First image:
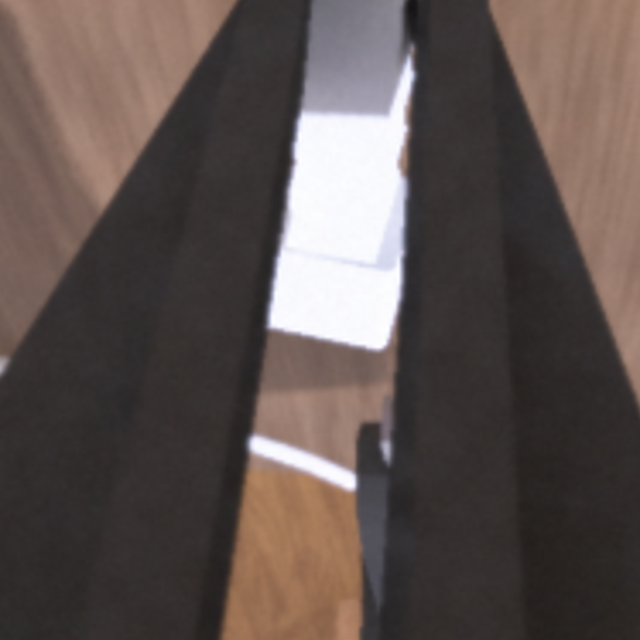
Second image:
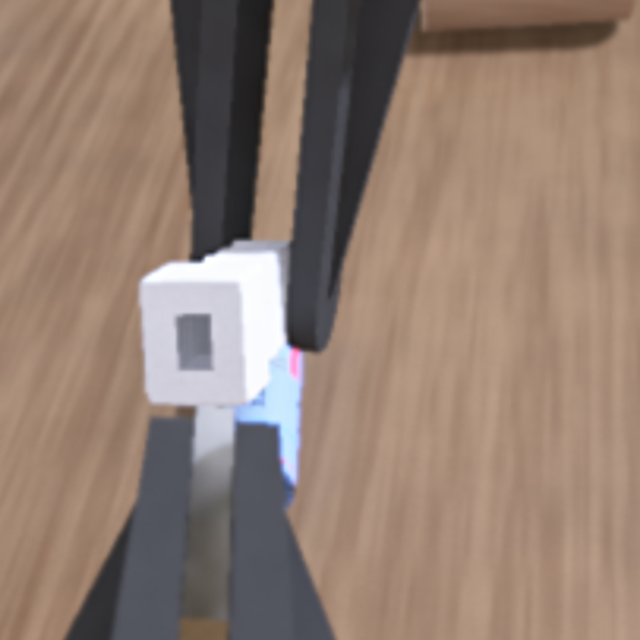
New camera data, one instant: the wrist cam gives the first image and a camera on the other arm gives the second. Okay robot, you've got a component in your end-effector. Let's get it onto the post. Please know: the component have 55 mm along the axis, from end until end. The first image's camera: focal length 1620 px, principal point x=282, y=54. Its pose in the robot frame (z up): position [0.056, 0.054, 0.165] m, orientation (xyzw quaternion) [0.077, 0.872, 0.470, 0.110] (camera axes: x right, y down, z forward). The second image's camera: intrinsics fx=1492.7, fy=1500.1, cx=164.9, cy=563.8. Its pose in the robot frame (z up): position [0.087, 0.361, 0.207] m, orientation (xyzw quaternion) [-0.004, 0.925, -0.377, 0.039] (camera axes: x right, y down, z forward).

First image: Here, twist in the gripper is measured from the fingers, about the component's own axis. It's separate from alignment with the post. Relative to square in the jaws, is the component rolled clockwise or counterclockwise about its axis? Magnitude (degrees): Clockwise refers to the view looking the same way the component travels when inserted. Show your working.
Across its leading end, its midline runs from x=274, y=277 to x=397, y=302
Square in the fingers, that would run from x=272, y=282 to x=398, y=296
So it's rolled about 8° clockwise
So: 8° clockwise
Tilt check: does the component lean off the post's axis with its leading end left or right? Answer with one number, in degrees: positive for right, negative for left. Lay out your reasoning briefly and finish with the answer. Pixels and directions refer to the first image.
Leading end at x=335, y=289
30 mm back along its center line: x=360, y=59
If it were straight, that would be at x=278, y=93
The difference has a component of 88.7 px right
At about 10.33 px/mm, that's 88.7 / 10.33 = 8.6 mm
Its tail end leans asin(8.6 / 30) = 17° that way, so its leading end points left
So: -17
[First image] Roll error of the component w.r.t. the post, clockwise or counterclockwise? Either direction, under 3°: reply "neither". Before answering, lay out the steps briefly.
Across its leading end, its midline runs from x=274, y=277 to x=397, y=302
Matched to the post, that would run from x=272, y=282 to x=398, y=296
So it's rolled about 8° clockwise
So: clockwise
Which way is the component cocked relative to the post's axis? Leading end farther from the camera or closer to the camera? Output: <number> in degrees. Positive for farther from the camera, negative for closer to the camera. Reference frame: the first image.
-6
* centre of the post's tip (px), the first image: x=399, y=417
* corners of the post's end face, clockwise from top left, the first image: x=382, y=395, x=417, y=393, x=416, y=440, x=380, y=442
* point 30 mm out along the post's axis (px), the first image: x=354, y=254
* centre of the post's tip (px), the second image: x=214, y=433
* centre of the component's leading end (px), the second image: x=194, y=342
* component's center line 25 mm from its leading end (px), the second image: x=243, y=305
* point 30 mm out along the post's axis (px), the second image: x=219, y=326
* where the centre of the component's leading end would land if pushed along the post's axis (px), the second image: x=186, y=431
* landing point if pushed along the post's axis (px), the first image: x=373, y=418
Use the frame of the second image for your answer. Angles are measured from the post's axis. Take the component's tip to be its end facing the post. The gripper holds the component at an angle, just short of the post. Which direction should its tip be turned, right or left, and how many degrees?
Right, 15 degrees
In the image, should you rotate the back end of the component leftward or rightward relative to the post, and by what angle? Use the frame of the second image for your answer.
Leftward, 15°
